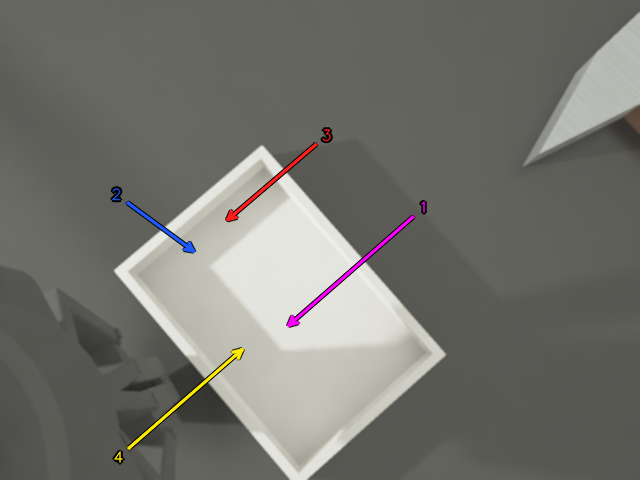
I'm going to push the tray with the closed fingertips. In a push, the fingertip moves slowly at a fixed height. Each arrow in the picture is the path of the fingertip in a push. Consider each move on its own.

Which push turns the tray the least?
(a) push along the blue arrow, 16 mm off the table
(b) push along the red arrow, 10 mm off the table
(a)
